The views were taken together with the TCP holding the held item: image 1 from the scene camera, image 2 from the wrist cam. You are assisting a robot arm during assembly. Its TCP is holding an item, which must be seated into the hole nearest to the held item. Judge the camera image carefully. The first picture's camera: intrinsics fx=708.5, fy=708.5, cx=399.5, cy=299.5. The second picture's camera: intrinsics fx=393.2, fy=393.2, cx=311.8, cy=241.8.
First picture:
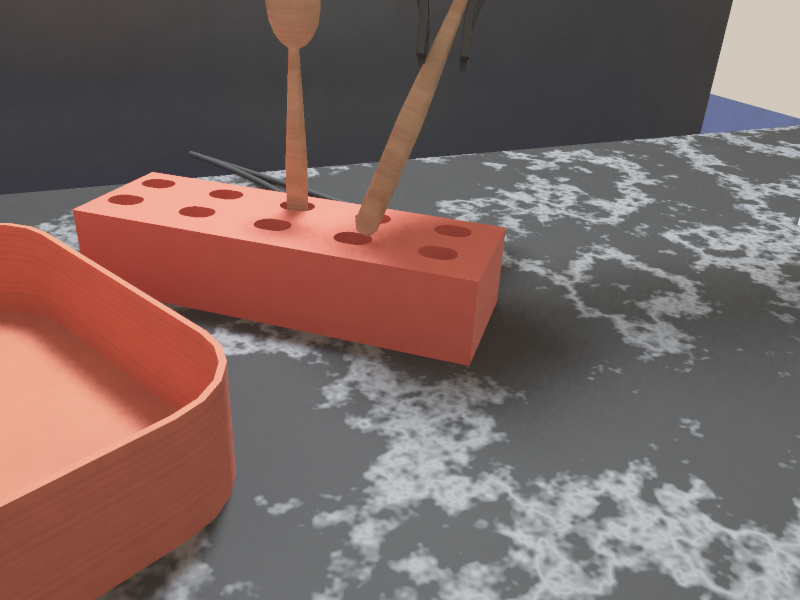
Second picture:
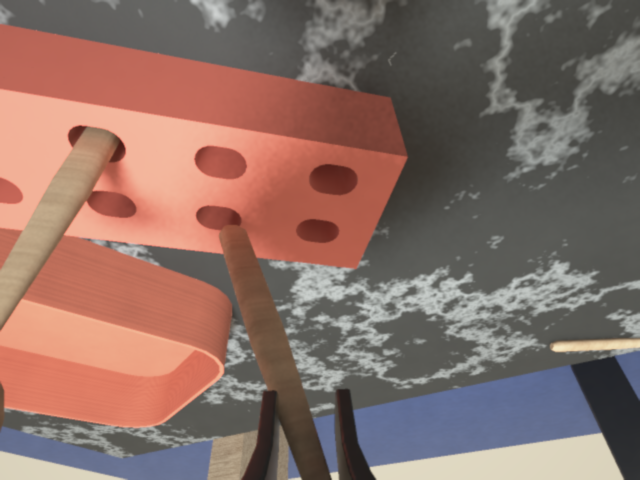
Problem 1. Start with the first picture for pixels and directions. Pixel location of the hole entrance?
[352, 238]
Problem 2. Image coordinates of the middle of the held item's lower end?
[363, 232]
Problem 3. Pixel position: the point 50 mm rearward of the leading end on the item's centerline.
[404, 134]
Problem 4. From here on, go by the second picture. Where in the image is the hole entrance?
[218, 218]
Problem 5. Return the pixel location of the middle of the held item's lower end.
[230, 229]
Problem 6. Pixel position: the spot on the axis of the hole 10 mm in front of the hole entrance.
[215, 236]
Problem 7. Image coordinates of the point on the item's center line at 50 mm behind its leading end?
[262, 319]
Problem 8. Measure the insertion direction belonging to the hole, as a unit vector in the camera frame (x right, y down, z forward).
[-0.01, -0.74, 0.67]
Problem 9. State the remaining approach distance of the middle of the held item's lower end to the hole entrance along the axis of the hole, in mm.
4.1 mm
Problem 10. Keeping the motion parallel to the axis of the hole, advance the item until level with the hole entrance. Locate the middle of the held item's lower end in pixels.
[232, 222]
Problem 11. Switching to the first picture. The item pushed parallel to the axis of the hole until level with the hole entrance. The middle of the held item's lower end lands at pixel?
[362, 240]
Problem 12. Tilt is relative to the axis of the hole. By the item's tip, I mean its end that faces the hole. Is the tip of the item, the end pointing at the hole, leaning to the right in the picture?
No
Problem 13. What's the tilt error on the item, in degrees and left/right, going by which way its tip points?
20.6° left
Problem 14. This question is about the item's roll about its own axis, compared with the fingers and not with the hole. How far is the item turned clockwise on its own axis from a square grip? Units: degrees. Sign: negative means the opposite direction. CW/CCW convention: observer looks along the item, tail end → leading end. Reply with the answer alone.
13.1
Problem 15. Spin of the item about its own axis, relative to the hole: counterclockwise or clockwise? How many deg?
Clockwise, 3.2°
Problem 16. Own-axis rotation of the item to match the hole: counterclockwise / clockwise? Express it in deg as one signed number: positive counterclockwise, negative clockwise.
3.2
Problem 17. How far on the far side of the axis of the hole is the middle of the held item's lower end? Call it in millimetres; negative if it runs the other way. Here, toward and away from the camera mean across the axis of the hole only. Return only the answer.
-2.9
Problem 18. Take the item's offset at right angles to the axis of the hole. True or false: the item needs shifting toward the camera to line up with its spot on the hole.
False
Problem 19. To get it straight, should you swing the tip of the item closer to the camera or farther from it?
farther
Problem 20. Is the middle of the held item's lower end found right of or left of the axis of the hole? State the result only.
Right
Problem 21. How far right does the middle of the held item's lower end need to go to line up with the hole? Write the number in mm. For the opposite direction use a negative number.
-4.8
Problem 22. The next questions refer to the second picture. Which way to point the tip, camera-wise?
Toward the camera.
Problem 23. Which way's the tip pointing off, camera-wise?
Away from the camera.
